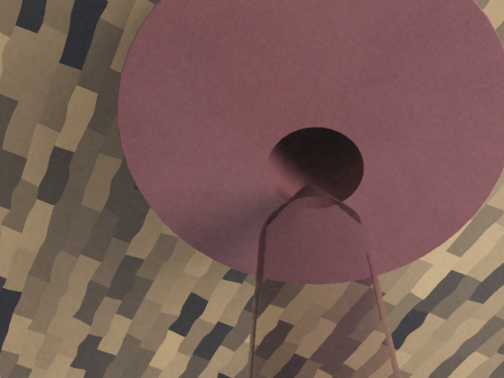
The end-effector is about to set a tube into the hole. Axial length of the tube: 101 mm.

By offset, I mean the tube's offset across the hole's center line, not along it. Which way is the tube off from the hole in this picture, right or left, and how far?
Left, 1.6 mm
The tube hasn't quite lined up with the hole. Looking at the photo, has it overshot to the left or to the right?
It has overshot to the left.
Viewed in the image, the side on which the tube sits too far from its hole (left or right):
Left
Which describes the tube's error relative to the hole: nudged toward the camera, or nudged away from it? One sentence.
It's nudged away from the camera.
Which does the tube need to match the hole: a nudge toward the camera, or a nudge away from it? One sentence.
It needs a nudge toward the camera.
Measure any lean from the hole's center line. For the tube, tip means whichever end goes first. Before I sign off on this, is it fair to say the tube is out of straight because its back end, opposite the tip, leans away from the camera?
No
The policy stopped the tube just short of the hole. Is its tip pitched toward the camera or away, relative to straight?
Its tip is pitched away from the camera.
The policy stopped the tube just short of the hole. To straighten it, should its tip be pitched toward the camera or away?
Its tip should be pitched toward the camera.
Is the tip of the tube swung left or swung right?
It's swung left.
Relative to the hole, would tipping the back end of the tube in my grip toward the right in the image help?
No
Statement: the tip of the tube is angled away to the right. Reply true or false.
false
